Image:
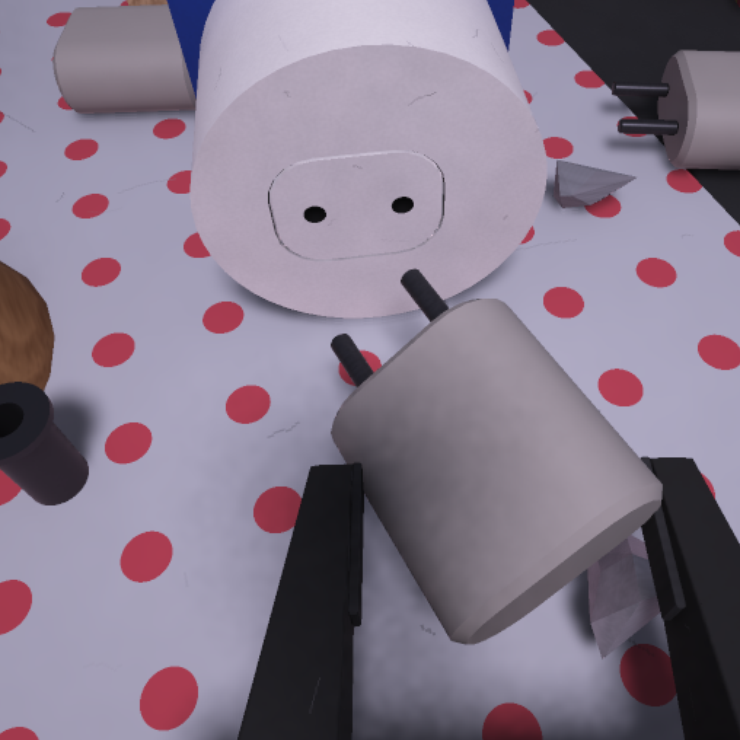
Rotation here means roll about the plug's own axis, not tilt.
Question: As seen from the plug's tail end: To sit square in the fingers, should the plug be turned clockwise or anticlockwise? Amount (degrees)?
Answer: Clockwise, 30°
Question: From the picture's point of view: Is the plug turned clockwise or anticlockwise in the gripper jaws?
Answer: Anticlockwise
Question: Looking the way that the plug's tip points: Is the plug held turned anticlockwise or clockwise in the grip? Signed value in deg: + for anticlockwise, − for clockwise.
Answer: 30
